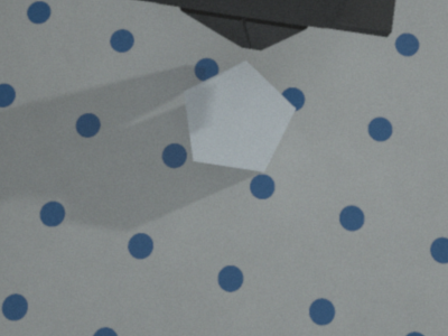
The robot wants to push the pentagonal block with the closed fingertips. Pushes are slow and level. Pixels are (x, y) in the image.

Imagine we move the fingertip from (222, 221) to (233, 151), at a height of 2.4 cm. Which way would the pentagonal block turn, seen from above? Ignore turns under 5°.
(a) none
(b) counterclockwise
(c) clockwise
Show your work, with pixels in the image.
In the image, it goes mostly up.
The center of mass is at (239, 123).
The push's line passes through the center of mass.
Pushing up, through the center of mass, slides it with almost no turn.
Answer: a
